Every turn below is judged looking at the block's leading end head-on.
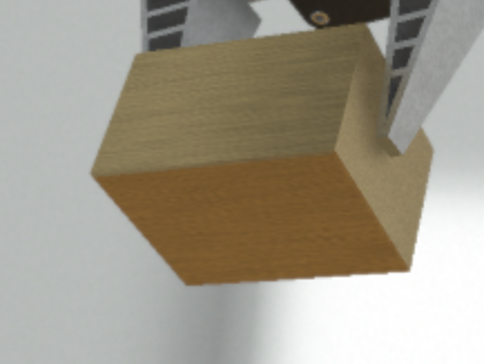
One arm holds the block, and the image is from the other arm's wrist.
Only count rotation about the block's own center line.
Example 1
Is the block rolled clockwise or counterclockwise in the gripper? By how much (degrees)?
clockwise, 8 degrees
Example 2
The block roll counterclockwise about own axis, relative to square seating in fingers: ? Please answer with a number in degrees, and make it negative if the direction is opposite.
-8
